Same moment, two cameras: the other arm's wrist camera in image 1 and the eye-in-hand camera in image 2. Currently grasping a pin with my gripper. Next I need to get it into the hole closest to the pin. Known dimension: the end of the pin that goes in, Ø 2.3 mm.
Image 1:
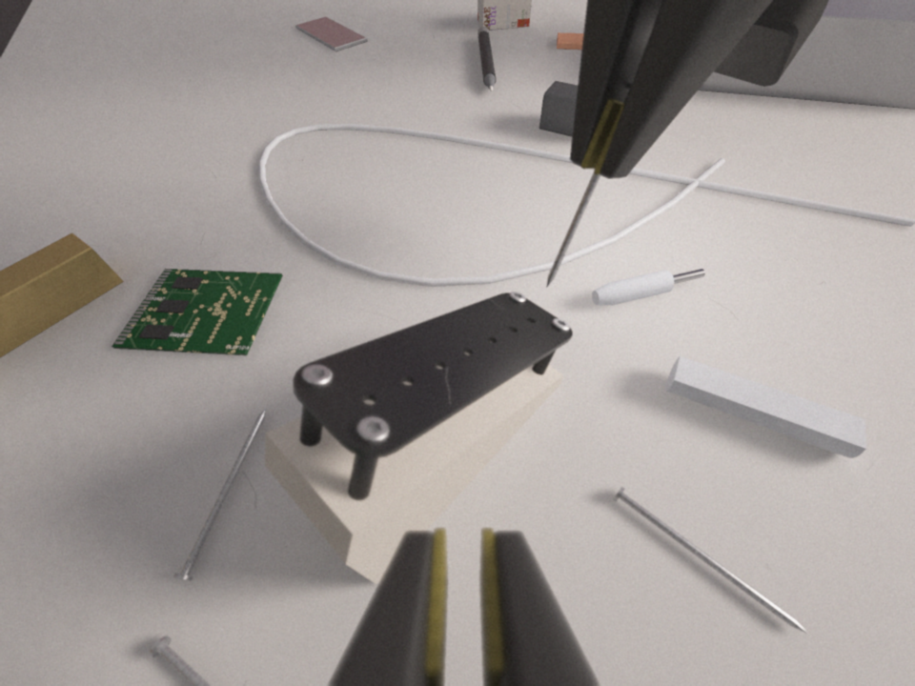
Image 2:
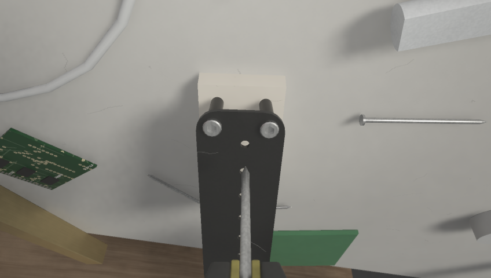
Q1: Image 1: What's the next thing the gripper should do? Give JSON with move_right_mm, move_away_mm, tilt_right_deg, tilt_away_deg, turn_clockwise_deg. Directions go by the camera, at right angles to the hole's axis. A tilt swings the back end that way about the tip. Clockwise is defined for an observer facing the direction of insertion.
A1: {"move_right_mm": -0.2, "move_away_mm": 0.1, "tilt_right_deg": 0, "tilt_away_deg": 0, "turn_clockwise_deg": 0}
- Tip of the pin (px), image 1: (546, 287)
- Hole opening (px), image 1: (531, 320)
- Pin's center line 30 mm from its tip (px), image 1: (588, 192)
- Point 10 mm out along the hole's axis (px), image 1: (542, 294)
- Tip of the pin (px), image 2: (245, 166)
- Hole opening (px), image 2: (245, 144)
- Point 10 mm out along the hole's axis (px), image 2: (244, 161)
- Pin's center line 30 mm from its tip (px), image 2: (245, 250)
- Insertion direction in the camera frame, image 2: [0.00, -0.50, 0.86]
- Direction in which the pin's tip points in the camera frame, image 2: [0.00, -0.50, 0.86]
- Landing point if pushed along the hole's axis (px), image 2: (245, 144)
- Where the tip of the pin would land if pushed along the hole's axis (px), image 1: (531, 320)
